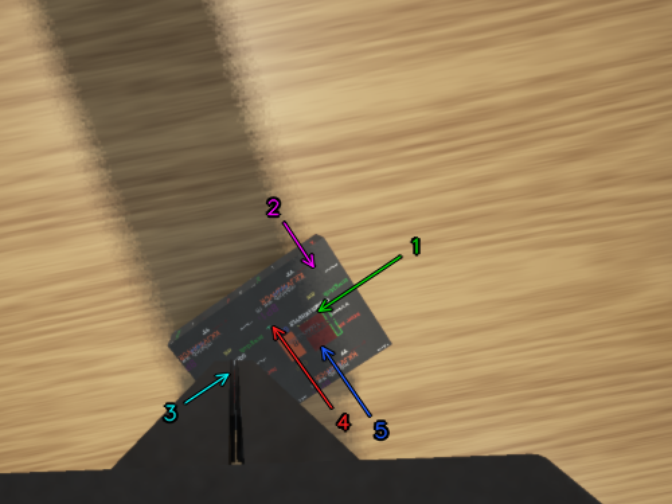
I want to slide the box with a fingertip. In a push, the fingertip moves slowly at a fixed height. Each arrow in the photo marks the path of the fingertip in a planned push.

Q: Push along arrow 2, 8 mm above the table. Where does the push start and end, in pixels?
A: From (284, 222) to (313, 266)

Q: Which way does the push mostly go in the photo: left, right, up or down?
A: down

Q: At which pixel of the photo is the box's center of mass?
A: (278, 338)

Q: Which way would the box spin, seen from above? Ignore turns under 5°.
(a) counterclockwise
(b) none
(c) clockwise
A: c
